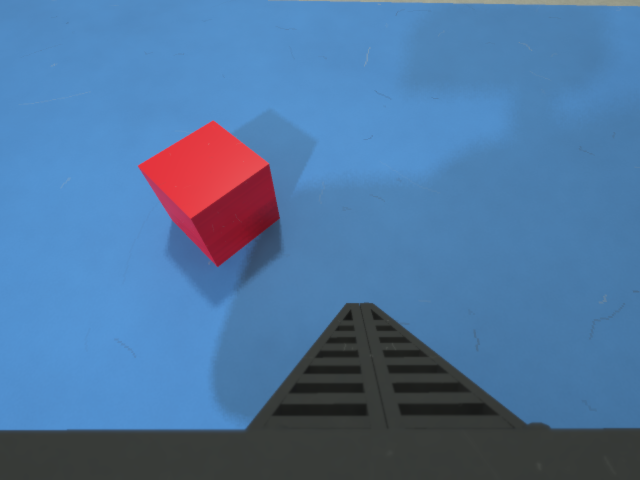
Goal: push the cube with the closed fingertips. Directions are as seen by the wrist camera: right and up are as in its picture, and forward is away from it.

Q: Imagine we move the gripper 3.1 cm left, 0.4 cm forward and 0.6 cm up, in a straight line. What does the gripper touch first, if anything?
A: Nothing
